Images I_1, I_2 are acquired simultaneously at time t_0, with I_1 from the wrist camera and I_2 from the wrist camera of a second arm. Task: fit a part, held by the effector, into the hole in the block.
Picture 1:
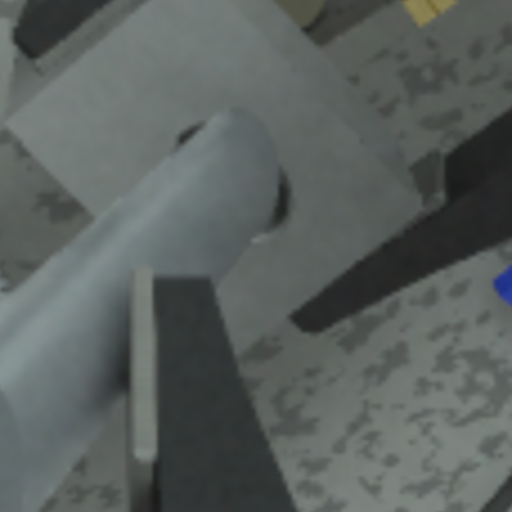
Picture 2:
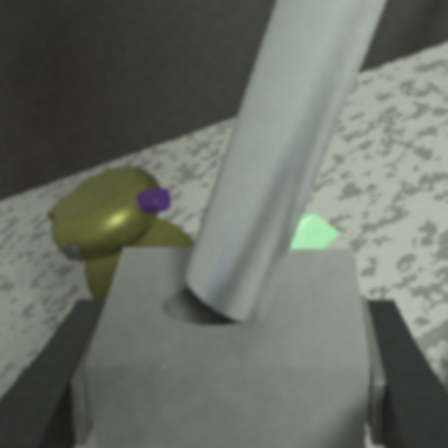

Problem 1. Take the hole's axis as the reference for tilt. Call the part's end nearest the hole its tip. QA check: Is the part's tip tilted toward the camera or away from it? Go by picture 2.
The tip is tilted 4° toward the camera.

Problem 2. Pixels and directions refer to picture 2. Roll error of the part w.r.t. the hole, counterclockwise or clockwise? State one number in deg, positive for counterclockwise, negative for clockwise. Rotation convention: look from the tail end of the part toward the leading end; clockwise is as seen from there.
-43

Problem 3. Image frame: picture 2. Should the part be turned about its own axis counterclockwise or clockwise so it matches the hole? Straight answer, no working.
counterclockwise

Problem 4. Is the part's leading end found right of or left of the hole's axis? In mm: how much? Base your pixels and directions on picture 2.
right, 1.6 mm

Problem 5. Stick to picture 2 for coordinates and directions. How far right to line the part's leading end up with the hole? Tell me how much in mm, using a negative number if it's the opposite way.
-1.6

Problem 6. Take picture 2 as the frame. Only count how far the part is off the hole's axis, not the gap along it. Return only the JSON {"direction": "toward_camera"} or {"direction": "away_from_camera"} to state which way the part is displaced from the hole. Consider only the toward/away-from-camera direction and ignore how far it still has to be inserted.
{"direction": "toward_camera"}

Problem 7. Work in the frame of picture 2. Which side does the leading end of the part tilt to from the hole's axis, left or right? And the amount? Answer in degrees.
left, 19°

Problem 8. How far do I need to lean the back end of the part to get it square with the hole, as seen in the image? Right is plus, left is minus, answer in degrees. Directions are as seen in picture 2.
-19°

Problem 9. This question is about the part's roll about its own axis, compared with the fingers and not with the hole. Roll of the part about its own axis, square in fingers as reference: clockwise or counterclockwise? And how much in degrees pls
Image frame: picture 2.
clockwise, 1°
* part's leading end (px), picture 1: (236, 175)
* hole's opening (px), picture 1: (231, 182)
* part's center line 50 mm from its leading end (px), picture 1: (119, 297)
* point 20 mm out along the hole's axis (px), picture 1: (242, 255)
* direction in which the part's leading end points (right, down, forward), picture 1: [0.32, -0.08, 0.94]
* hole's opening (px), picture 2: (215, 301)
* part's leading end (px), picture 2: (224, 292)
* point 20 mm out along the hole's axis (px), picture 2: (211, 204)
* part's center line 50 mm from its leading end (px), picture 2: (321, 22)
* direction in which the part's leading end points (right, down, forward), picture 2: [-0.32, 0.90, 0.29]
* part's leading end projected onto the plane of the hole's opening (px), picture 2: (224, 309)
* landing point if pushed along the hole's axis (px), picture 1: (234, 163)
